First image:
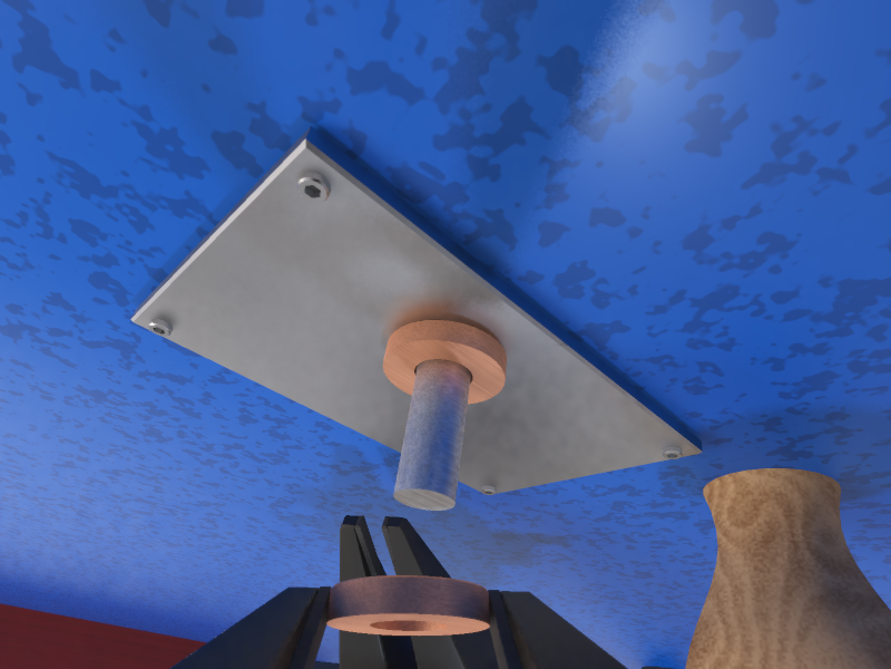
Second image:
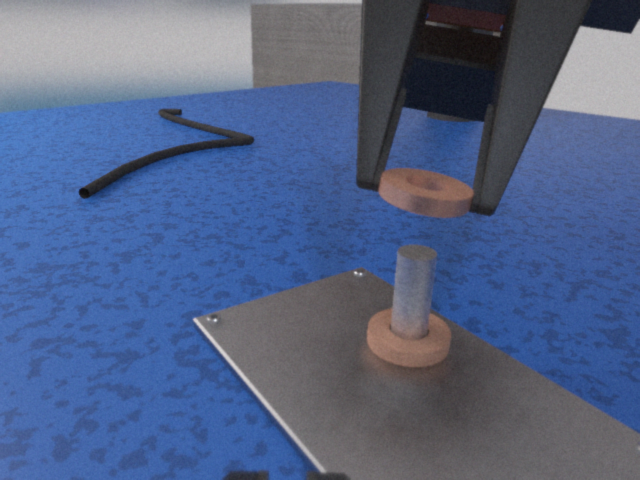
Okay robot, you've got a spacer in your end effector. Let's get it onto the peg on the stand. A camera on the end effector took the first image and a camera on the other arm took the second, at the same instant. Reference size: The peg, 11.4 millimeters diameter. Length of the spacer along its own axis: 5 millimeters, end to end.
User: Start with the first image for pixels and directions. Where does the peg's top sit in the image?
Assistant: (424, 500)
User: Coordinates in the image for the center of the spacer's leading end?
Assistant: (410, 591)
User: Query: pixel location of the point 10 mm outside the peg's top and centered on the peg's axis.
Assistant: (415, 556)
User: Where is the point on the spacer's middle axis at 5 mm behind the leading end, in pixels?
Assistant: (408, 625)
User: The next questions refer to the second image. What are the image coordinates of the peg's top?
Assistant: (417, 252)
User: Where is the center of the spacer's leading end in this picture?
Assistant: (423, 199)
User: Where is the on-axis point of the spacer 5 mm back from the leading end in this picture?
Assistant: (427, 183)
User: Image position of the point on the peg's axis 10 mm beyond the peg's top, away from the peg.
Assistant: (420, 220)
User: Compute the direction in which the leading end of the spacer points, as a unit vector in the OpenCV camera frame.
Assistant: [-0.14, 0.90, 0.42]
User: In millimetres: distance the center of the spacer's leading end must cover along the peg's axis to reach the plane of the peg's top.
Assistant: 16 mm
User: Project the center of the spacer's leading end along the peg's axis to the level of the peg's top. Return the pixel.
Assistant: (417, 250)
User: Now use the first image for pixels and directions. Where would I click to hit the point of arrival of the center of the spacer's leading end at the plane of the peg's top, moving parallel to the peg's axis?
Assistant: (424, 497)
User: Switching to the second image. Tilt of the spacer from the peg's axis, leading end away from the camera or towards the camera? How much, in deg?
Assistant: Away, 0.1°
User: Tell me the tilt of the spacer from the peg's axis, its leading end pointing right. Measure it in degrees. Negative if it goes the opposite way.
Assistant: -7.1
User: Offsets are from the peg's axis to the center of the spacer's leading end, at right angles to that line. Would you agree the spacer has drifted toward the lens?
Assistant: No
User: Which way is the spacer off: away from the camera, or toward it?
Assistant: away
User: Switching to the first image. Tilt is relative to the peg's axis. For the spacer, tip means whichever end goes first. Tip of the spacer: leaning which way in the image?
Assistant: Left
